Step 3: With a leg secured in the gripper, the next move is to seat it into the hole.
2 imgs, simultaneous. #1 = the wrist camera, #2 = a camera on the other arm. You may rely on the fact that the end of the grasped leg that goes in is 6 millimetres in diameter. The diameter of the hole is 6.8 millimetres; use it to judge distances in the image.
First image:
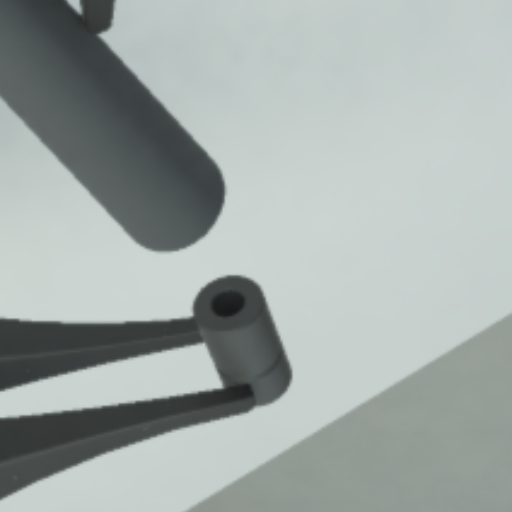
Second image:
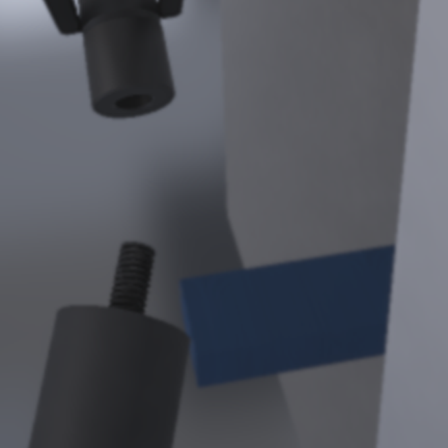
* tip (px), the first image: (197, 225)
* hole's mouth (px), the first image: (227, 302)
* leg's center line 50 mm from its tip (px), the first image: (74, 92)
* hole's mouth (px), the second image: (134, 102)
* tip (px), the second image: (138, 247)
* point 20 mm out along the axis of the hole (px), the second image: (152, 217)
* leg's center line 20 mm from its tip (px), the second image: (112, 385)
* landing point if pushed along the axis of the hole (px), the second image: (117, 107)
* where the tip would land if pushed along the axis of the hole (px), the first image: (232, 313)

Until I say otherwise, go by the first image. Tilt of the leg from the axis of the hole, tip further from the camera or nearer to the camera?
further

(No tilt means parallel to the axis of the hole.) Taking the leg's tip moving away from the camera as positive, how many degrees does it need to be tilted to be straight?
-18°

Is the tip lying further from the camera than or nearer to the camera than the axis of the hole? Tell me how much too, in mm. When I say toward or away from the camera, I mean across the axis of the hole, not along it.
nearer, 3.2 mm

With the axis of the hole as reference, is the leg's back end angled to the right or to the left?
left

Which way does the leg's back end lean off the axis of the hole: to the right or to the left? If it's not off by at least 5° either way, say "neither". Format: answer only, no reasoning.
left
